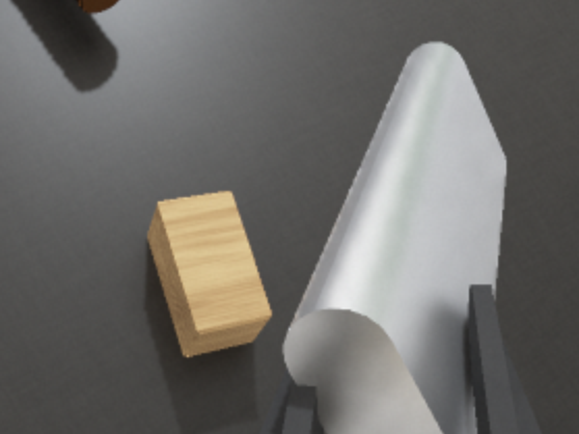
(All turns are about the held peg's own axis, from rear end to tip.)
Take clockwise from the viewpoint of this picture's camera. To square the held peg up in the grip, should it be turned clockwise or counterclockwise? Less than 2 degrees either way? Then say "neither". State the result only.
clockwise
